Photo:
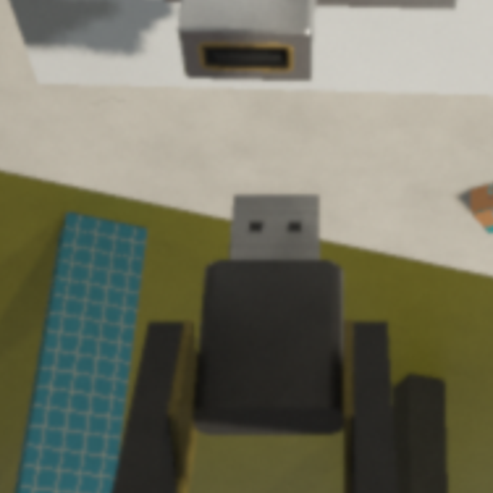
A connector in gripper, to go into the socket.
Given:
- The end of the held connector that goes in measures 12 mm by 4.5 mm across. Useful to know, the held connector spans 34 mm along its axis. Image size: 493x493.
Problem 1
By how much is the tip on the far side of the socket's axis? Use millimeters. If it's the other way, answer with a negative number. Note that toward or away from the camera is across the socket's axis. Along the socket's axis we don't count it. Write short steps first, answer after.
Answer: Tip at (277, 203), socket at (246, 57)
Gap along the axis ≈ 20.7 mm
Pushed straight in, it lands at (284, 85)
Its miss has a component of 25.5 px further from the camera
Scale that way ≈ 4.28 px/mm
Offset = 25.5 / 4.28 = 6.0 mm
Answer: 6.0
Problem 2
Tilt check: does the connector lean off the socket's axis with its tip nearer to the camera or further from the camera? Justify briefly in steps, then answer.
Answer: If it were straight, the connector would be seen about 58° from end-on
It's seen about 52° from end-on
Its back end leans 58 - 52 = 6° nearer to the camera, so its tip points further from the camera
Answer: Further
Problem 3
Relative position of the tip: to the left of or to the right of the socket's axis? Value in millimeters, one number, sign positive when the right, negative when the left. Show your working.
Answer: Tip at (277, 203), socket at (246, 57)
Gap along the axis ≈ 20.7 mm
Pushed straight in, it lands at (284, 85)
Its miss has a component of 39.9 px to the right
Scale that way ≈ 6.82 px/mm
Offset = 39.9 / 6.82 = 5.9 mm
Answer: 5.9
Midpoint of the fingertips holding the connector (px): (270, 363)
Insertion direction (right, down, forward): [0.02, -0.86, 0.51]
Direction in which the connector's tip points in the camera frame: [0.00, -0.80, 0.60]
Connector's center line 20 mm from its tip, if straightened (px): (269, 333)
